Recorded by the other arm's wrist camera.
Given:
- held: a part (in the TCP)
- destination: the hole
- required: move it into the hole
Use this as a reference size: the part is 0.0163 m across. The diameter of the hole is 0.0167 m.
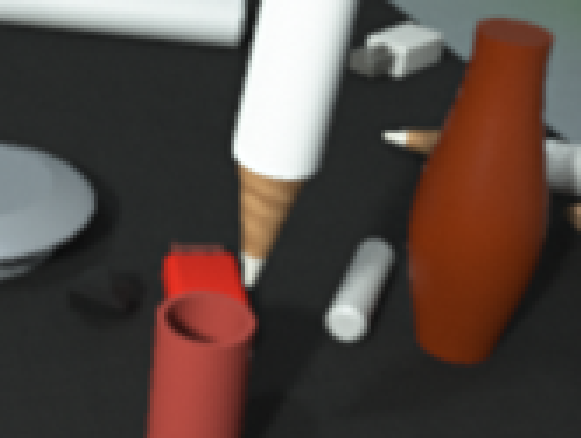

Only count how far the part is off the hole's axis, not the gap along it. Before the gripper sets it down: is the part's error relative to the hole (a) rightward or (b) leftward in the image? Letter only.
a
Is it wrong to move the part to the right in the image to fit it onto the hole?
Yes
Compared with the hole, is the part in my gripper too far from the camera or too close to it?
It's too close to the camera.
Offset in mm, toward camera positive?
2.8 mm
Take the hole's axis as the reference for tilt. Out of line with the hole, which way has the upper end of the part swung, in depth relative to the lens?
Toward the lens
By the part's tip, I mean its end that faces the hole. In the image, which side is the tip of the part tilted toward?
Left
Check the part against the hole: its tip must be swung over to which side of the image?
Right
